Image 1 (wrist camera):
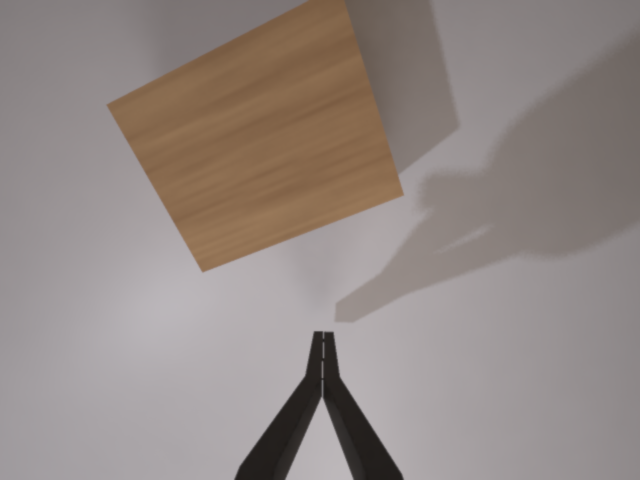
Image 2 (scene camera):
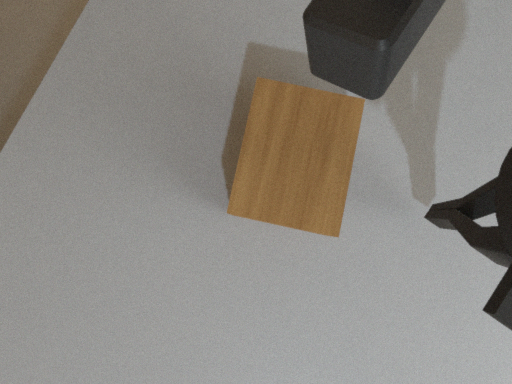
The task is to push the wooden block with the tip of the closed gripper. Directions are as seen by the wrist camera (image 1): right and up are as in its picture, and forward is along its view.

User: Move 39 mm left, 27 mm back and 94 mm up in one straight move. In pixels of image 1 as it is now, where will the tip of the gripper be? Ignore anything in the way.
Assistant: [226, 133]

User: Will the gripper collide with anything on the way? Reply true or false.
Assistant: true

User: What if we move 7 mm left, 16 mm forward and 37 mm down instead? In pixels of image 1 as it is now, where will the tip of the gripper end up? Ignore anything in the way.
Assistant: [310, 395]
